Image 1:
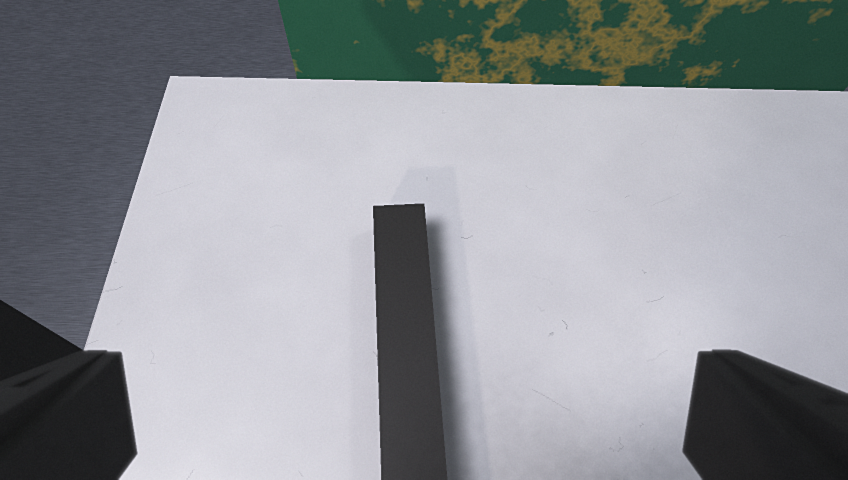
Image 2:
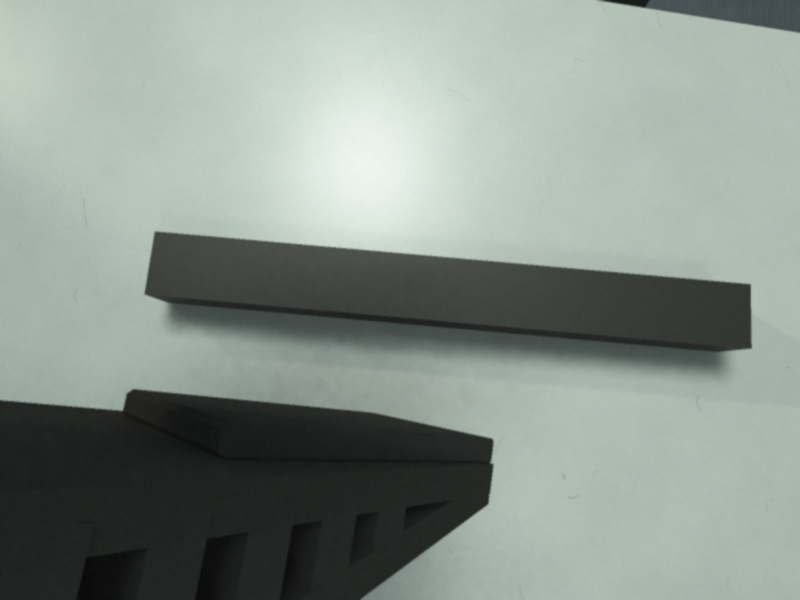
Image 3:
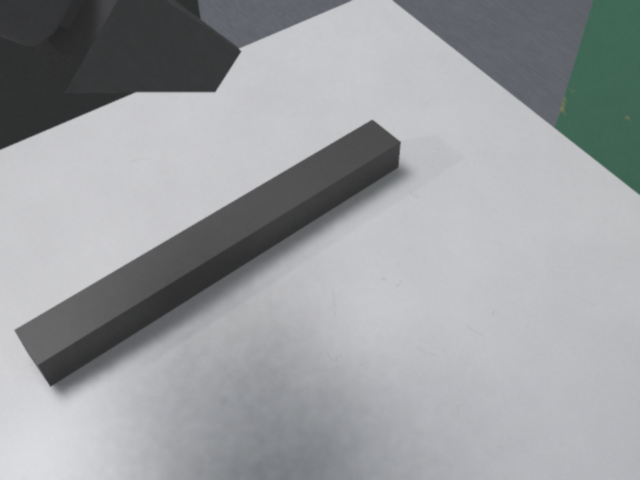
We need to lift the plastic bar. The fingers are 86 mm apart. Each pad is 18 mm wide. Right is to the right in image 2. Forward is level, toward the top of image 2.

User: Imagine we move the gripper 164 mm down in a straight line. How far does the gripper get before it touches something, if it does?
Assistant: About 160 mm
